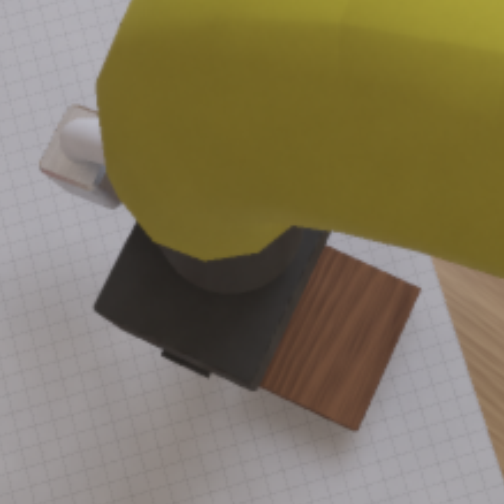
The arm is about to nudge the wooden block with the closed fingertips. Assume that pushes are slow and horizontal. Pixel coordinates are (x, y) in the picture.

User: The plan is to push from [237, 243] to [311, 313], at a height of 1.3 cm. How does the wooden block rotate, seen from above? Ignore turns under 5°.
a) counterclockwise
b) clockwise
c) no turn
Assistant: c
